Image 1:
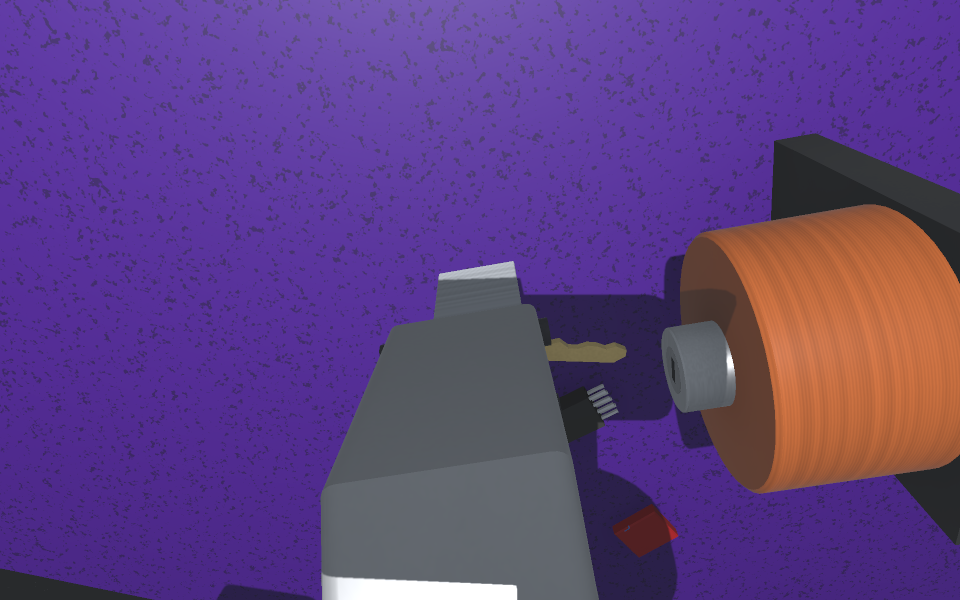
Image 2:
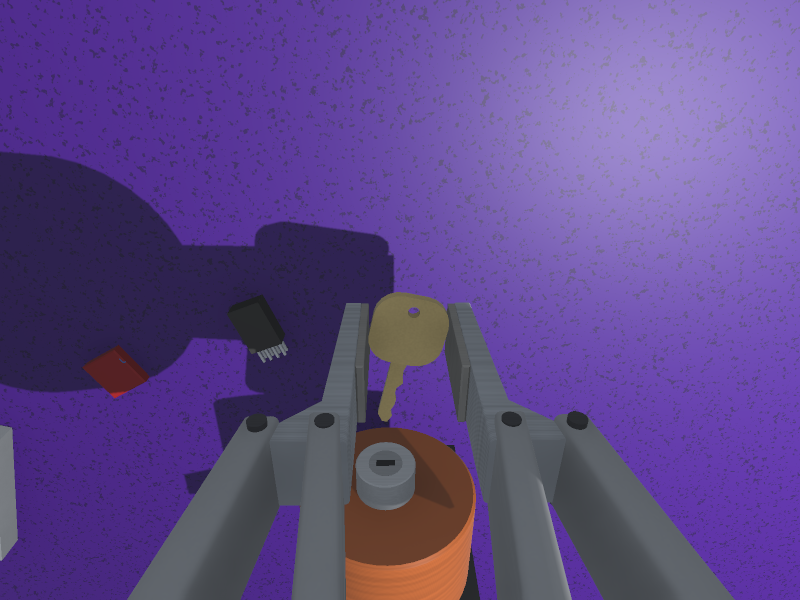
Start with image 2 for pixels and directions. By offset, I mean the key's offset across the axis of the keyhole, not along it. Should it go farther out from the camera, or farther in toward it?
Farther in toward the camera, 12.5 mm.
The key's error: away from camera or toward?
Away from the camera.
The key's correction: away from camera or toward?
Toward the camera.
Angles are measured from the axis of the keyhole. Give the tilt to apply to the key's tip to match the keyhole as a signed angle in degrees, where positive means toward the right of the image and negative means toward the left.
+12°
